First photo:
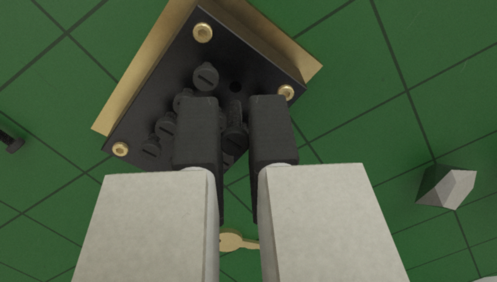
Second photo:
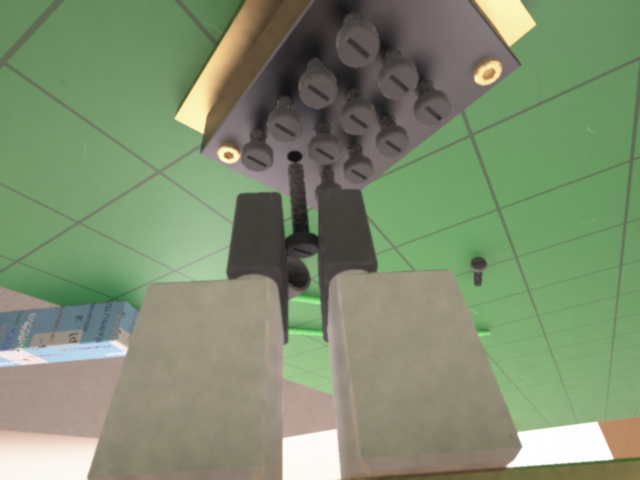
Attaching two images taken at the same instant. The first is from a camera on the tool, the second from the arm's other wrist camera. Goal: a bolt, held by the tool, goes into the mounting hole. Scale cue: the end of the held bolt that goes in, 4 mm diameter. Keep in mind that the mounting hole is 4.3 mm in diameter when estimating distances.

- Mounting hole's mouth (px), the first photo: (235,87)
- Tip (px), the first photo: (236,105)
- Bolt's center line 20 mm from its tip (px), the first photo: (234,137)
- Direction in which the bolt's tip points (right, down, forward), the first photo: [-0.02, -0.51, 0.86]
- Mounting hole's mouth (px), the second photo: (294,156)
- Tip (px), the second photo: (295,167)
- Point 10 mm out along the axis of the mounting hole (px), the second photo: (295,184)
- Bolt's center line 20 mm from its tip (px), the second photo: (301,237)
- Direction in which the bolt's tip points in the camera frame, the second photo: [-0.10, -0.87, 0.48]
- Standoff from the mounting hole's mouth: 7.0 mm
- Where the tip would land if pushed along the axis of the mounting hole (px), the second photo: (294,148)
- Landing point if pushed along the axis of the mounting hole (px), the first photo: (235,94)
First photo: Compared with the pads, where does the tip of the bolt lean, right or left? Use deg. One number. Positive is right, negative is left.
2
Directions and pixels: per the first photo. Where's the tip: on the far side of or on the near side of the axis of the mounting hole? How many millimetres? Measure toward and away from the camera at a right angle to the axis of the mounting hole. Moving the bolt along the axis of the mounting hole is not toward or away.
Far side, 2.9 mm
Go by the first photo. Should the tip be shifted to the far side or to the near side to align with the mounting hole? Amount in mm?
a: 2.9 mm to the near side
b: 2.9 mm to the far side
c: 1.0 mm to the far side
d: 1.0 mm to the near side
a
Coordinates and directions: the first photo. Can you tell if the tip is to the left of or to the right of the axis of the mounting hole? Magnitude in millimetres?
Left, 0.2 mm
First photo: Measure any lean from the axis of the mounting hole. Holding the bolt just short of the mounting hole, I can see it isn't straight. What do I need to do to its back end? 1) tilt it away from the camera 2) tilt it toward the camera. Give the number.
1
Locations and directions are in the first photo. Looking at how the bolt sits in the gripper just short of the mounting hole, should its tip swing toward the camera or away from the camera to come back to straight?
Its tip should swing 6° toward the camera.
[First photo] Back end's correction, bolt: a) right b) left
a
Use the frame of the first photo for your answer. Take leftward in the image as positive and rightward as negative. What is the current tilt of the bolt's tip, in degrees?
-2°
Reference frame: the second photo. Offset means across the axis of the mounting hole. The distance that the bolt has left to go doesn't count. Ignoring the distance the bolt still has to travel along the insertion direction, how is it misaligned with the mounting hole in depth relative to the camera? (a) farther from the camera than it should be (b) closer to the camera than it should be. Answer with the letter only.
b
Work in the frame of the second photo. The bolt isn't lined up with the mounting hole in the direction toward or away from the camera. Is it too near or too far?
Too near
